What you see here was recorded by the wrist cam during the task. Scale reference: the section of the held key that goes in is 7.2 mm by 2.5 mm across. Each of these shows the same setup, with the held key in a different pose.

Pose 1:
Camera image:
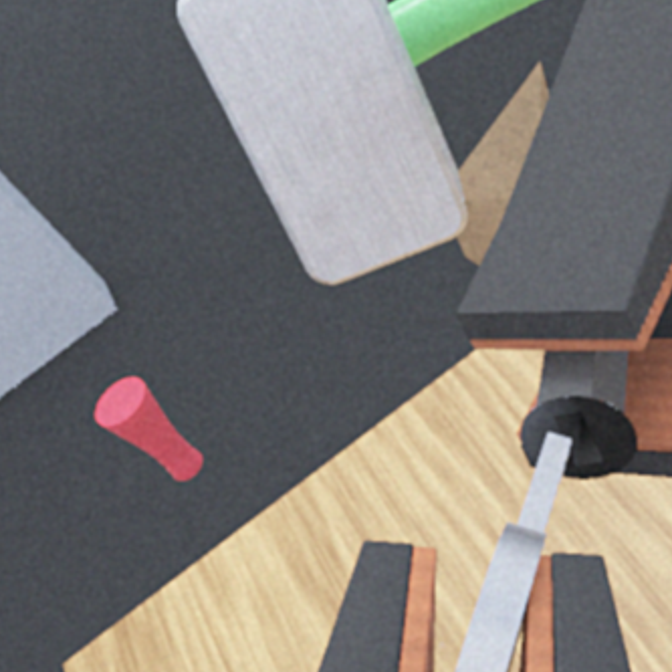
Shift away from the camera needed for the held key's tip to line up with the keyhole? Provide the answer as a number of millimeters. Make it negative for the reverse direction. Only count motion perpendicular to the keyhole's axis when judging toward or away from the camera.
4.8
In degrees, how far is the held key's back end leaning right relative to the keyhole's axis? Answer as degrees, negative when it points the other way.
-6
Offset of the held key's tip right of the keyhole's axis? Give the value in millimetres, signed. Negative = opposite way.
-2.1
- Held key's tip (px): (558, 445)
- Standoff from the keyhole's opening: 6.1 mm

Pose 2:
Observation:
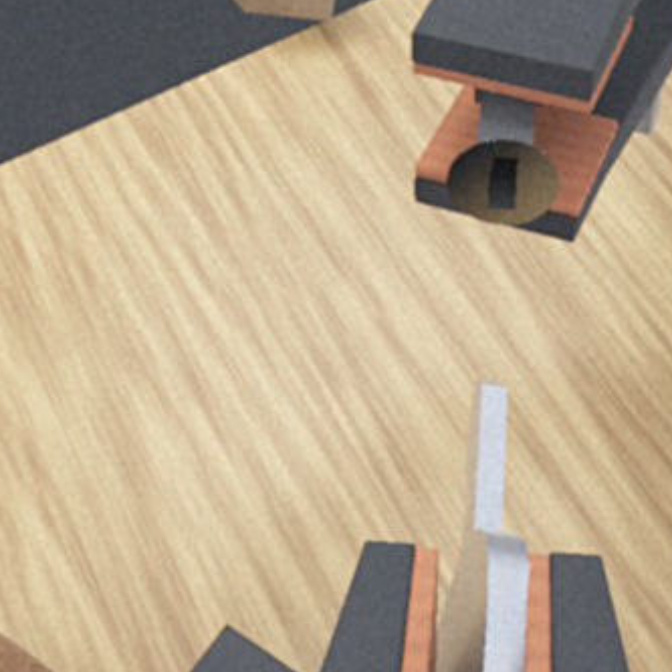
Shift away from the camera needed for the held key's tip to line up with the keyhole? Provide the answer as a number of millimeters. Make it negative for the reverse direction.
-3.6
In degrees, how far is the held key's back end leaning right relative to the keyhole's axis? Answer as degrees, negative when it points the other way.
1
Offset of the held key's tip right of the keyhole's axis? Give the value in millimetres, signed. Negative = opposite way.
-0.1
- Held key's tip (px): (487, 386)
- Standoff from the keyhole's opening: 27.5 mm

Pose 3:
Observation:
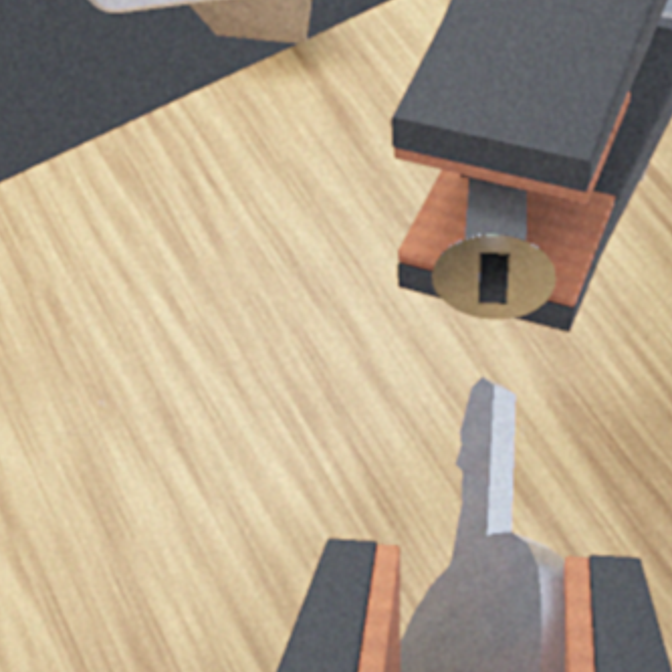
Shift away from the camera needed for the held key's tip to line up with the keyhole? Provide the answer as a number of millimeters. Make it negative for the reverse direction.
-4.0
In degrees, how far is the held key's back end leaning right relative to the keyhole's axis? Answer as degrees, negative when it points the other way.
0
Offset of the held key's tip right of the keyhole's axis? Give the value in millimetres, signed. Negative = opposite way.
-0.3
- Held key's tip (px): (486, 386)
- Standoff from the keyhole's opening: 11.6 mm

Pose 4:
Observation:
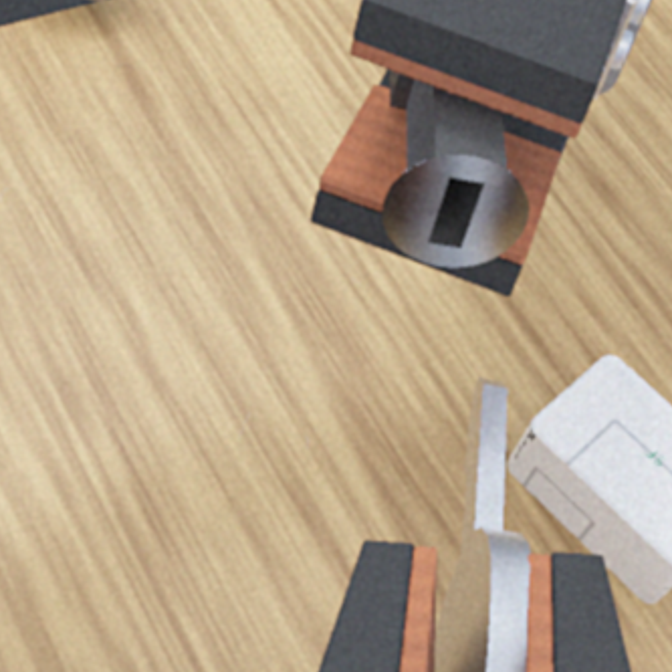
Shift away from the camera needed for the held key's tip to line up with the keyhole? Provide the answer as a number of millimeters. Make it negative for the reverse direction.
-23.7
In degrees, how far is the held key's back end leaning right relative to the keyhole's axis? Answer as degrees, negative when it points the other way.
-5
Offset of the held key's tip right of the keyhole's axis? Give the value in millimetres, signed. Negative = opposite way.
2.1
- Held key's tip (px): (487, 386)
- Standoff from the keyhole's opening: 0.3 mm

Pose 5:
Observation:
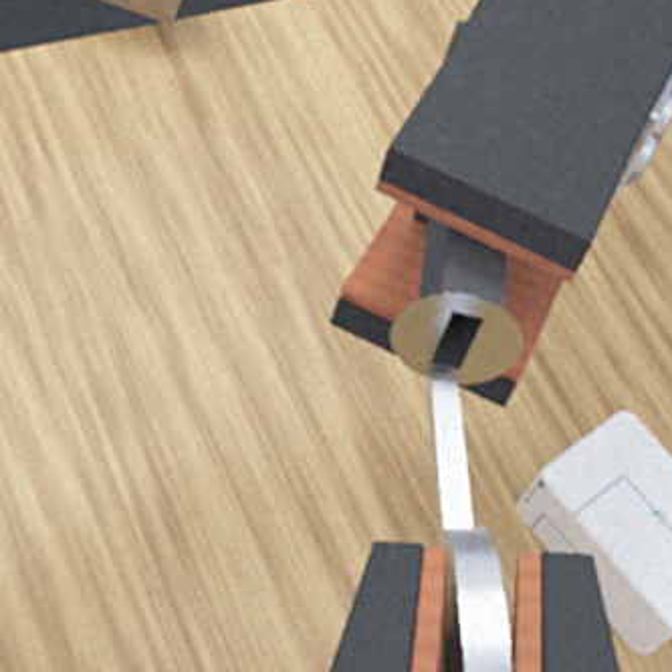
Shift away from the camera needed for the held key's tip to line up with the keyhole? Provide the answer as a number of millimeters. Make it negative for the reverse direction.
-5.8
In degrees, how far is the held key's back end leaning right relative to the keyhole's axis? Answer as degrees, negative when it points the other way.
8
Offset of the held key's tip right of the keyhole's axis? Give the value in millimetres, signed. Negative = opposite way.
-1.4
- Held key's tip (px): (439, 380)
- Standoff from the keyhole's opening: 0.3 mm

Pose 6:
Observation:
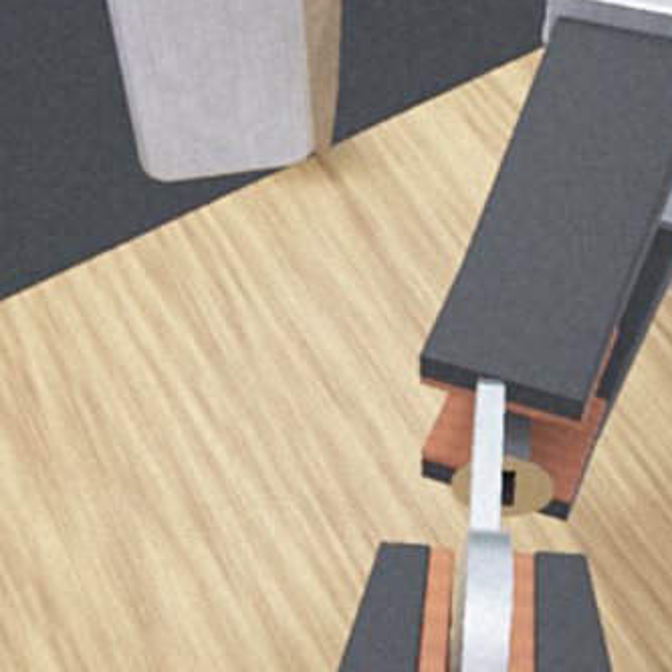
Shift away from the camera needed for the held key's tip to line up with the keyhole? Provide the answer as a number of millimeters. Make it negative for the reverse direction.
31.9
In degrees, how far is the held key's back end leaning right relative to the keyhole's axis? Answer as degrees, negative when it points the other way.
0
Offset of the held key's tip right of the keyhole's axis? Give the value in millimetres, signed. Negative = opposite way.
-2.1
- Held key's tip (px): (489, 386)
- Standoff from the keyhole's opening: 9.9 mm

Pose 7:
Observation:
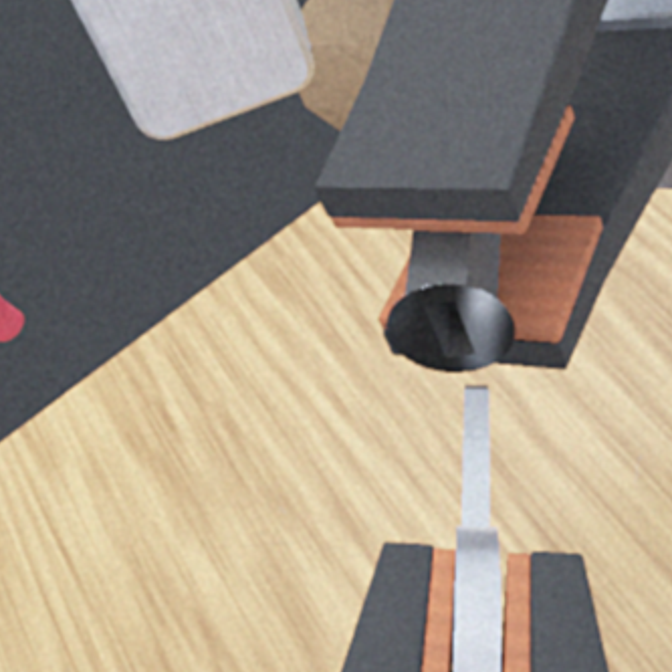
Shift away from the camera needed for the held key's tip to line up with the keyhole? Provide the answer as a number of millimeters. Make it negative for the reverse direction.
-6.6
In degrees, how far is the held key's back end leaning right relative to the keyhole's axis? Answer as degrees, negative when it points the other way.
2
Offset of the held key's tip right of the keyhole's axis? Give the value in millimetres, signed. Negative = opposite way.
3.0
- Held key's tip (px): (475, 391)
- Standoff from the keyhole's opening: 2.4 mm

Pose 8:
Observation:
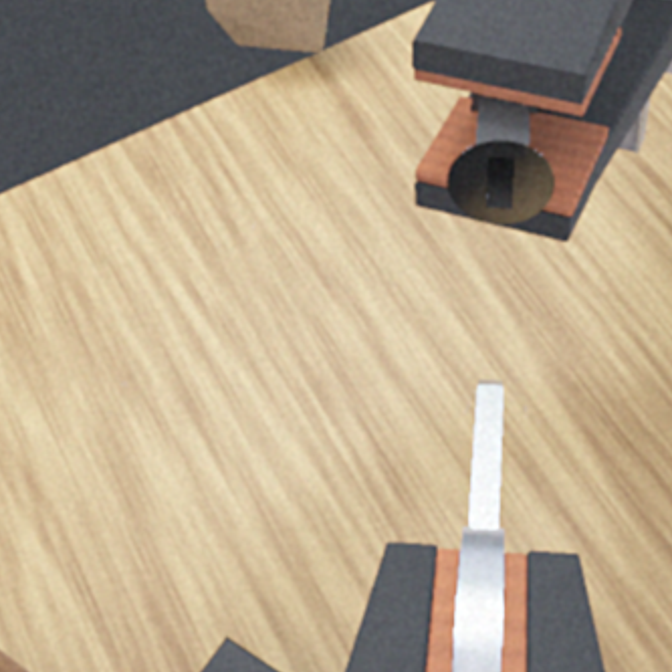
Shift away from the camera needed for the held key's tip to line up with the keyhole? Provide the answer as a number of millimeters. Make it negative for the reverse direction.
0.0
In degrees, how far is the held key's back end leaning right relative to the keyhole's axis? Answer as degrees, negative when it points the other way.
0
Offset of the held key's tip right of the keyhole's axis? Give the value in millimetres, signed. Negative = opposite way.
0.0
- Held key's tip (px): (490, 386)
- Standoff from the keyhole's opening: 32.8 mm
